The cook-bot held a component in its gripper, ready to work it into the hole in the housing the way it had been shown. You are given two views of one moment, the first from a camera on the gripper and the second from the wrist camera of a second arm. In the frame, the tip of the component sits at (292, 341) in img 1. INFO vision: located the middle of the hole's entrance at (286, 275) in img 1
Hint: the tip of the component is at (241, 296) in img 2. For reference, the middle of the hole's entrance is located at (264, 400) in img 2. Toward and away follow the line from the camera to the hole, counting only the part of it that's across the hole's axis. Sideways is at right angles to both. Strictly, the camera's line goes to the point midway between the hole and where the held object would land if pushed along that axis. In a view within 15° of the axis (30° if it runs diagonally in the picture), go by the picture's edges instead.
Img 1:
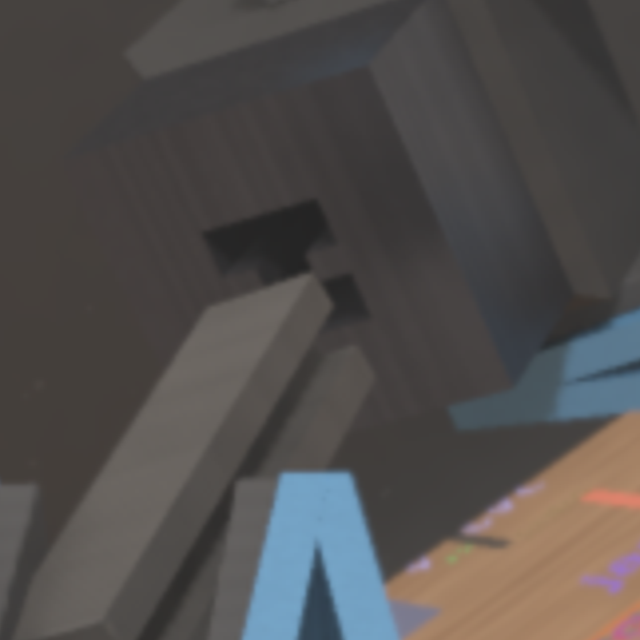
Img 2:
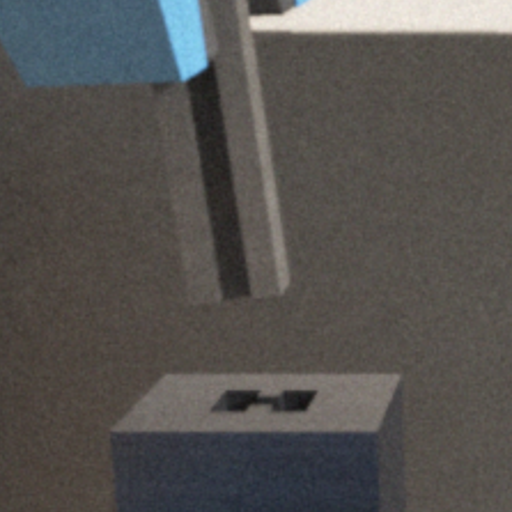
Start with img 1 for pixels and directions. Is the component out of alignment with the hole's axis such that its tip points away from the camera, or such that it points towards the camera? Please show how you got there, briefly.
If it were straight, the component would be seen about 34° from end-on
It's seen about 38° from end-on
Its back end leans 38 - 34 = 4° away from the camera, so its tip points towards the camera
Final answer: Towards

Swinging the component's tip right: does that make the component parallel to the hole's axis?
Yes

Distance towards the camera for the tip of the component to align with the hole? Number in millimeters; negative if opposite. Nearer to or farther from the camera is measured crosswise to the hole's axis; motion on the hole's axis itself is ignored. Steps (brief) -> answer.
Img 1: tip at (292, 341), hole at (286, 275)
Img 2: tip at (241, 296), hole at (264, 400)
Let g be the gap along the axis, d the offset away from img 1's camera, and s the offset to the right in img 1
s ≈ 2.6 mm
In img 1 it looks 2.6 mm out along the axis: 0.54 g + 0.84 d - 0.01 s = 2.6
In img 2 it looks 8.4 mm out along the axis: 0.97 g + 0.21 d - 0.08 s = 8.4
Solving: g = 9.5 mm, d = -3.0 mm
Final answer: -3.0
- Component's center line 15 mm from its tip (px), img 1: (200, 494)
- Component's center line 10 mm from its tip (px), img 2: (220, 168)
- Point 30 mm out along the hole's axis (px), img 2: (243, 24)
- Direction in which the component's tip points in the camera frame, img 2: [0.10, 0.95, 0.31]
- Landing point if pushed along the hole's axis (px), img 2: (248, 411)
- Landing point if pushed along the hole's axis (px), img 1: (348, 269)

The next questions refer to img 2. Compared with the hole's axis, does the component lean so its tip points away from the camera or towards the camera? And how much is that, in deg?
Towards, 2 degrees

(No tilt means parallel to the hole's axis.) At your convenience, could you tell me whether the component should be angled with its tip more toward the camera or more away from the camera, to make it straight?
Away

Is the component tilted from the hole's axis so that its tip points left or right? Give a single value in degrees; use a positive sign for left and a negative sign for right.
-6

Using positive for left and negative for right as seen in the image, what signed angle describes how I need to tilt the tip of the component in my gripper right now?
6°
